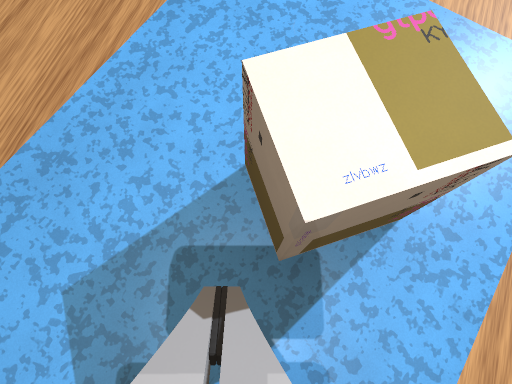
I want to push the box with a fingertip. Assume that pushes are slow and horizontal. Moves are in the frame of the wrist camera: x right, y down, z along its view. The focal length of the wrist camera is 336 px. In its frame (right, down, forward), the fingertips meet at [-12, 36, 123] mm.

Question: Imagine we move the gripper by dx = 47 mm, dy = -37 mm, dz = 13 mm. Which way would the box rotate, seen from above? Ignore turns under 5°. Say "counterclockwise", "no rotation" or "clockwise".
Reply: counterclockwise

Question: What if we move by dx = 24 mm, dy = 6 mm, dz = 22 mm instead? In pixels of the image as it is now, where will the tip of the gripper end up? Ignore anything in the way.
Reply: [282, 290]

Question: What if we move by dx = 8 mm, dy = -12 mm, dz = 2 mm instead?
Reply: [244, 257]

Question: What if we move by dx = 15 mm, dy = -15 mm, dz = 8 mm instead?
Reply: [262, 247]
